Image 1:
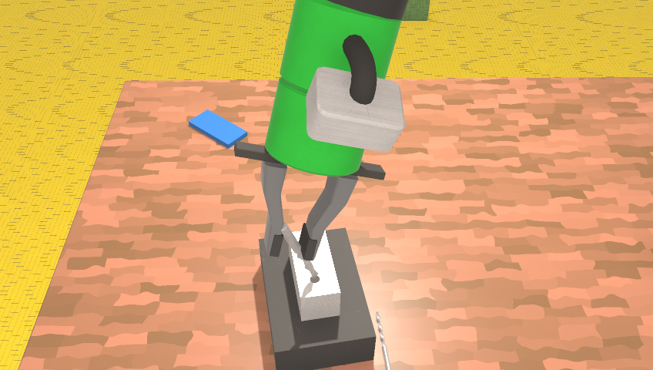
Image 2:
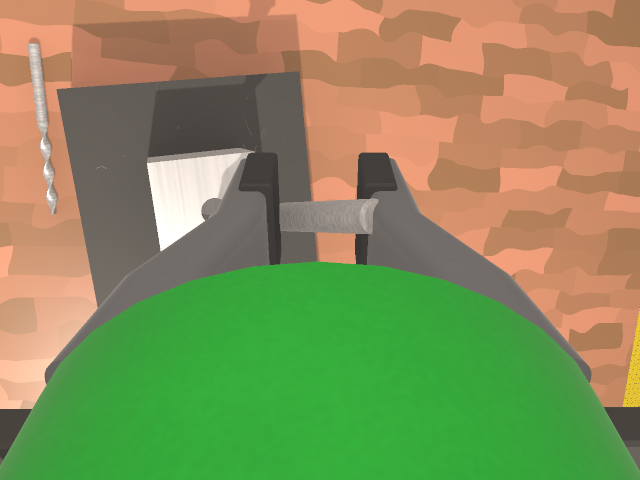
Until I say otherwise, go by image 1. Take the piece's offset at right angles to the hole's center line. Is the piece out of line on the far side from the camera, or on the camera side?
On the far side from the camera, 1 mm.
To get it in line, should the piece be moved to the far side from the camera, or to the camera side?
To the camera side, 1 mm.
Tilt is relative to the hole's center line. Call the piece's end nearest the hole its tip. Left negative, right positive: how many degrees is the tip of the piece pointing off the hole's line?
18°
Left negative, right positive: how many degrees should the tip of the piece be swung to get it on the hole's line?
-18°
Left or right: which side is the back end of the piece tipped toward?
Left
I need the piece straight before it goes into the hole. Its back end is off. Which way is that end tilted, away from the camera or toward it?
Toward the camera.
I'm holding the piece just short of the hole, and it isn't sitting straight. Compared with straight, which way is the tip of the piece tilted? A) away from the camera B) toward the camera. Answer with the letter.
A
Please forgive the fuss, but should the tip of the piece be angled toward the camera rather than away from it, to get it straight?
Yes
